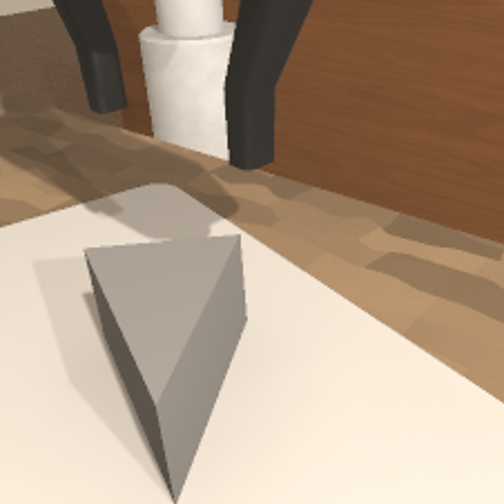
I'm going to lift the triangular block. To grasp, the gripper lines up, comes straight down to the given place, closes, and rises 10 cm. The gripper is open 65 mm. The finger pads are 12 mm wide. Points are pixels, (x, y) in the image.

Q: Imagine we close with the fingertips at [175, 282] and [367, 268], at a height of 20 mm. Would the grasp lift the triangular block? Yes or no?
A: No
